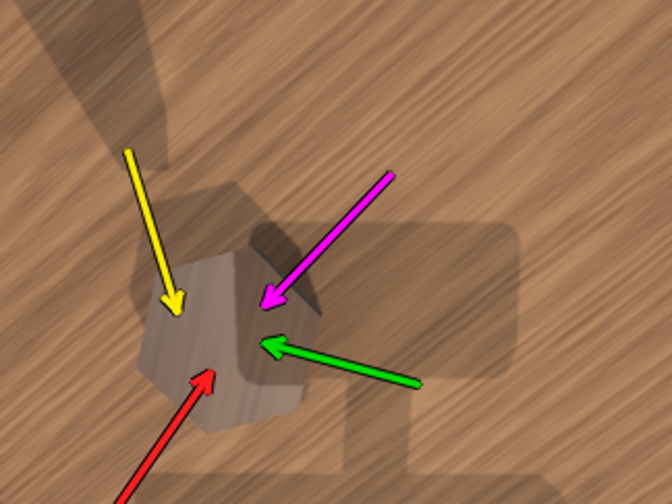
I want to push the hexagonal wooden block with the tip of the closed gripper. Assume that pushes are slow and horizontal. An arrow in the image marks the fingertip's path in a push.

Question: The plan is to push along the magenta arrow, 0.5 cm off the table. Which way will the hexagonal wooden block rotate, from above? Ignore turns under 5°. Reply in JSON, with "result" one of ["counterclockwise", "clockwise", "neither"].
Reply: {"result": "neither"}
